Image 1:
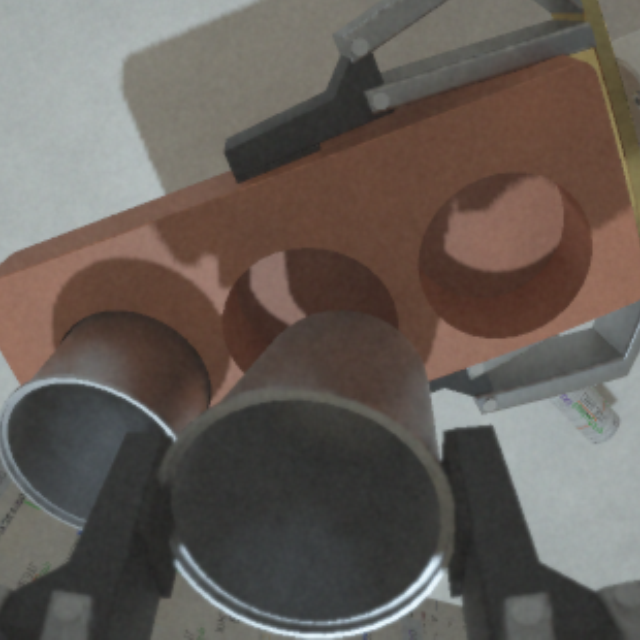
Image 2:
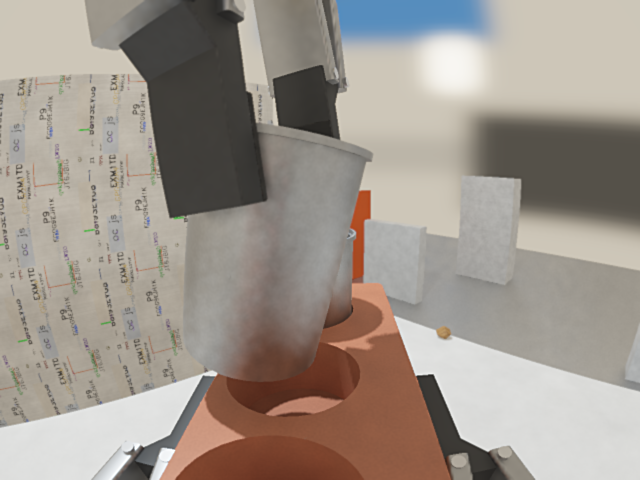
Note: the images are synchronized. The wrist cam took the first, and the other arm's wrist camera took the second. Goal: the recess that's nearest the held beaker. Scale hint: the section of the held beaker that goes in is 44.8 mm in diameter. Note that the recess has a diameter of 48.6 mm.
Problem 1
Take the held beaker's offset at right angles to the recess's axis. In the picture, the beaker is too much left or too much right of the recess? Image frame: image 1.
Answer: Too much right

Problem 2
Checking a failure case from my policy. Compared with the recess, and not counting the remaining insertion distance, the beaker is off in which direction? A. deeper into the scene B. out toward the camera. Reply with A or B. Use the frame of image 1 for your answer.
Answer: A

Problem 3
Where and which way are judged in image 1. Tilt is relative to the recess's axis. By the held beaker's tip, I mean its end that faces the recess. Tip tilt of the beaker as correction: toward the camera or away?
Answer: As correction, the tip should be tilted 12.3° toward the camera.

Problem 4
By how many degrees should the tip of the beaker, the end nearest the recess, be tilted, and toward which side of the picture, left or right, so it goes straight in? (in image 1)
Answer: 6.5° to the left

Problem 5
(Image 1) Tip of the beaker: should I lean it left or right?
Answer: Left.
